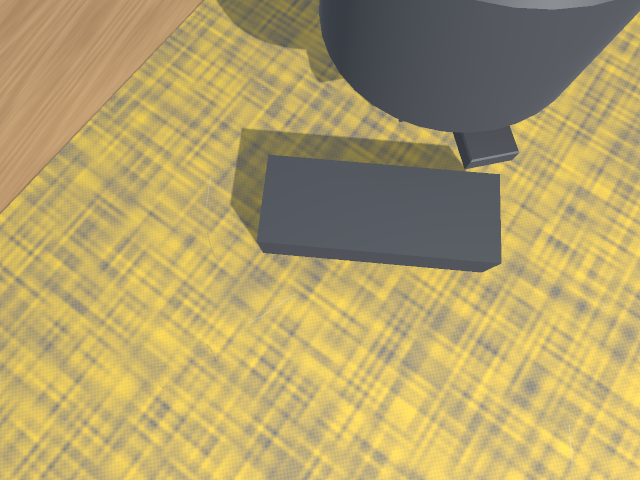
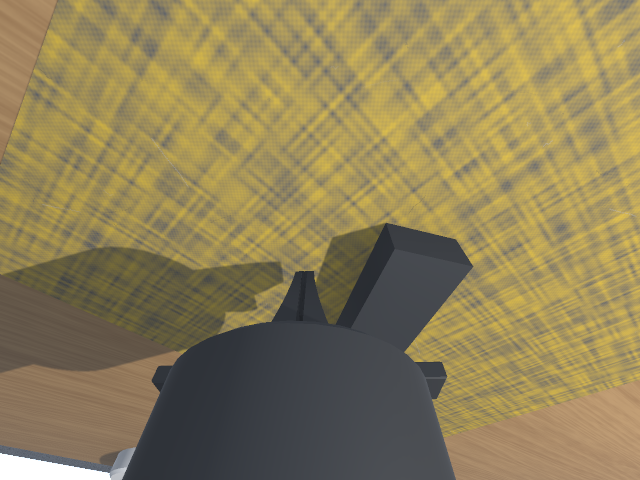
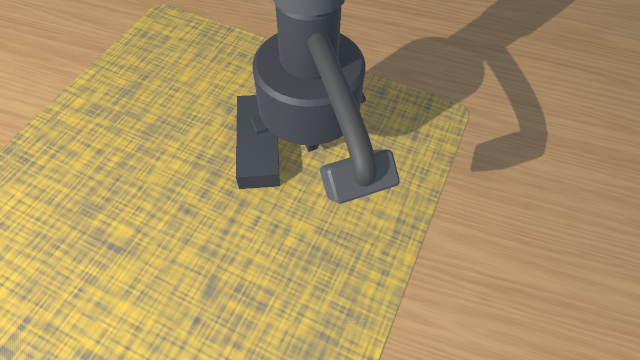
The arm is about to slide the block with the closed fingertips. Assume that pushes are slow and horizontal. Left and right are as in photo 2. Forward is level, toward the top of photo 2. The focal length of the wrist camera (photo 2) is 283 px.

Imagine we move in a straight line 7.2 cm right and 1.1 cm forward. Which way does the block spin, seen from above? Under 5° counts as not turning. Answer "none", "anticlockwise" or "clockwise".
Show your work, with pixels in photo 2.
The push goes from (305, 281) to (457, 264).
In photo 2, it goes mostly right.
The center of mass is at (386, 309). Projected to the push's height, it's at (387, 314).
The push's line passes above the center of mass.
Pushing right, above the center of mass, turns it clockwise.
Answer: clockwise

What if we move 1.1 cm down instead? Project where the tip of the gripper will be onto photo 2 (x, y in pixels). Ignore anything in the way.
(306, 266)
